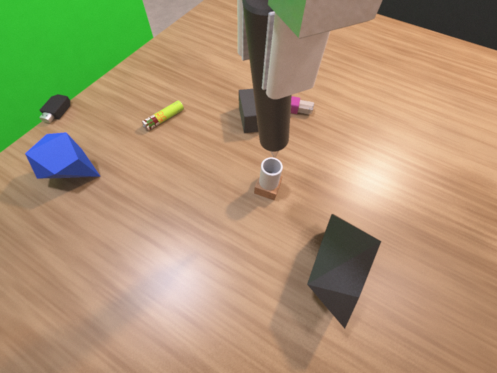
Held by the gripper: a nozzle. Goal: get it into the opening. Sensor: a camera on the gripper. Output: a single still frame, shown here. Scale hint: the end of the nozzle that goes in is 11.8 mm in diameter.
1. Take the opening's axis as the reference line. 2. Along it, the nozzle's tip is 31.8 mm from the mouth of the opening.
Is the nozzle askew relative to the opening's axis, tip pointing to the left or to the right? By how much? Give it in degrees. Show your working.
Tip at (274, 155)
50 mm back along its center line: (273, 102)
If it were straight, that would be at (286, 93)
The difference has a component of 11.8 px to the left
At about 2.12 px/mm, that's 11.8 / 2.12 = 5.6 mm
Its rear end leans asin(5.6 / 50) = 6° that way, so its tip points to the right
Answer: 6° right
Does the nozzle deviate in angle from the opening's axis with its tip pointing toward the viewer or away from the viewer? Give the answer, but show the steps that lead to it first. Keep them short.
If it were straight, the nozzle would be seen about 37° from end-on
It's seen about 30° from end-on
Its rear end leans 37 - 30 = 7° toward the viewer, so its tip points away from the viewer
Answer: away
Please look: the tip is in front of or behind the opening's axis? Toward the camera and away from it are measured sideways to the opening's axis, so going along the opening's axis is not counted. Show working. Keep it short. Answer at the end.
Tip at (274, 155), opening at (271, 166)
Gap along the axis ≈ 31.8 mm
Pushed straight in, it lands at (269, 180)
Its miss has a component of 14.9 px toward the viewer
Scale that way ≈ 1.1 px/mm
Offset = 14.9 / 1.1 = 13.5 mm
Answer: in front
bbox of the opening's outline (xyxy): [262, 158, 280, 173]
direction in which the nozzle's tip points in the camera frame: [0.11, 0.39, 0.91]
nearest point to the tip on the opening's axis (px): (276, 139)
